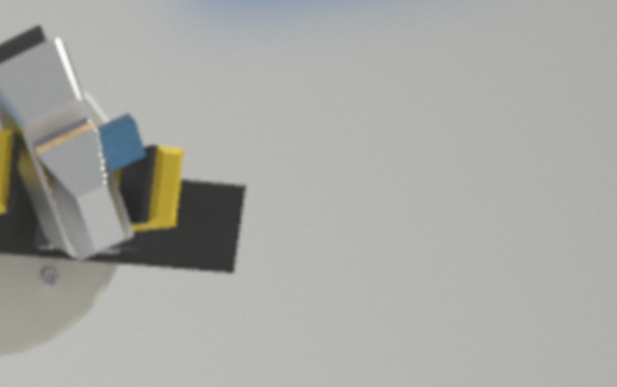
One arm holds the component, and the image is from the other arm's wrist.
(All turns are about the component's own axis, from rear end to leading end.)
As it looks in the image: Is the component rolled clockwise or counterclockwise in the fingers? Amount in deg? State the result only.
counterclockwise, 31°
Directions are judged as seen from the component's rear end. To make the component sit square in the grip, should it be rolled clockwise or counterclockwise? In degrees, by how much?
counterclockwise, 31°
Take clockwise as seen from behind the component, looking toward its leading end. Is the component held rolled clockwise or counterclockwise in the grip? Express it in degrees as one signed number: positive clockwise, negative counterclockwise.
+31
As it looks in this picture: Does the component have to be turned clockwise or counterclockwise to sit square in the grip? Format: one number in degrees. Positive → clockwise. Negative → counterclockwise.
+31
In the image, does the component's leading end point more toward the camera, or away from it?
toward
